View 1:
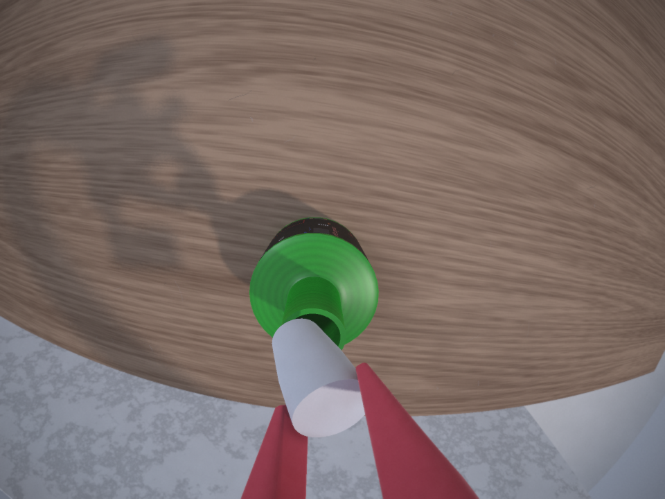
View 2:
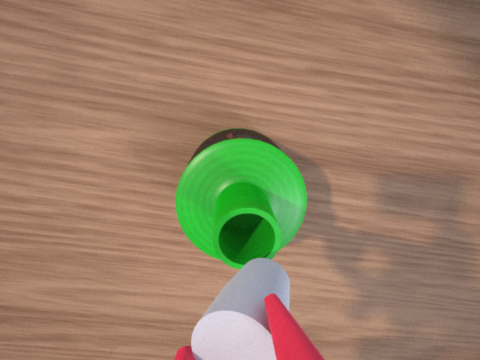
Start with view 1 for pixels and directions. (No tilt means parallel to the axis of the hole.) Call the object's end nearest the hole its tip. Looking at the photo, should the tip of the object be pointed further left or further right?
It should be pointed further right.
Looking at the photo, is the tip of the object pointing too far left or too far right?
It's pointing too far left.
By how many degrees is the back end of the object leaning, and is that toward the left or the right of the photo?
20.0°, toward the right.
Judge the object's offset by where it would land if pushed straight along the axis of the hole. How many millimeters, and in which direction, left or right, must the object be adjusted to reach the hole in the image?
6 mm, right
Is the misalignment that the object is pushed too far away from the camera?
No
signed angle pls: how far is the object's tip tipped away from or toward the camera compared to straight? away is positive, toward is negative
-2.8°
